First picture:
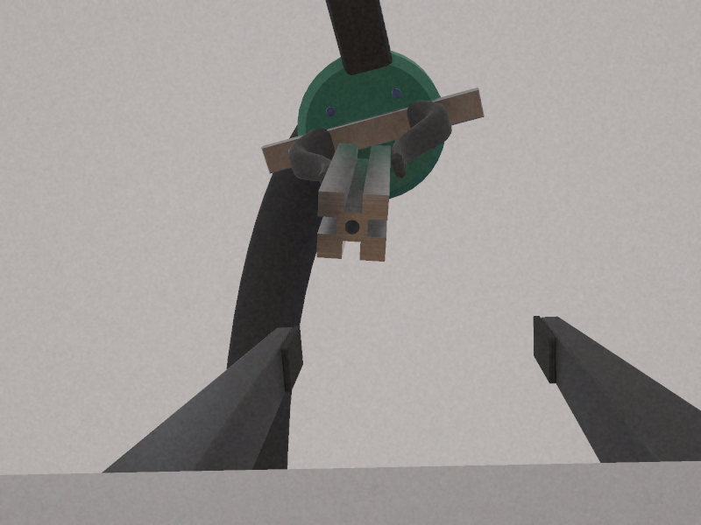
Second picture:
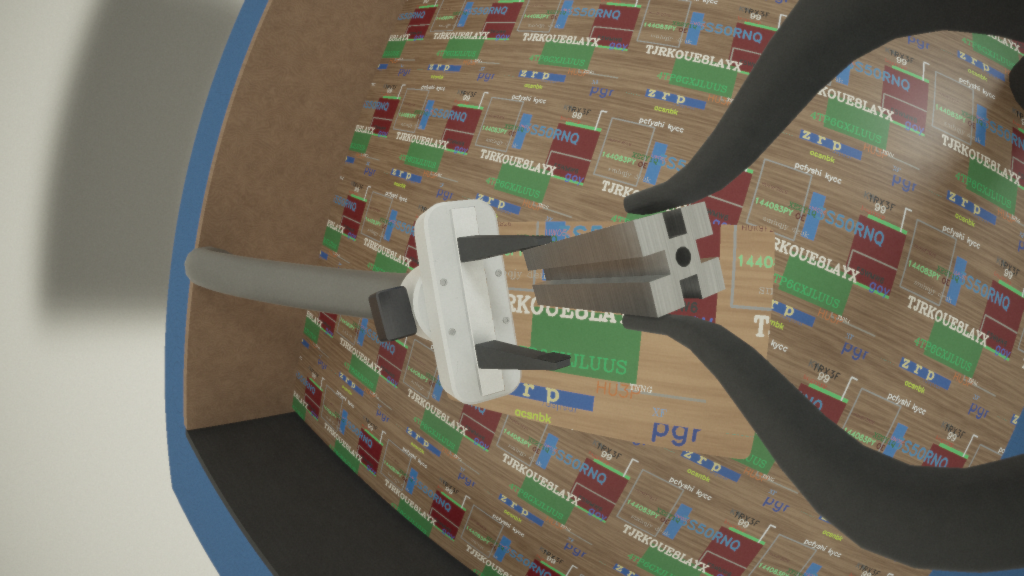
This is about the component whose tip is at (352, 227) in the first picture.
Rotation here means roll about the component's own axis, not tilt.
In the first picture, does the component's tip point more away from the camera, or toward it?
Toward

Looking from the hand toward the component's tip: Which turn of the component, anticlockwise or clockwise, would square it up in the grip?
Clockwise
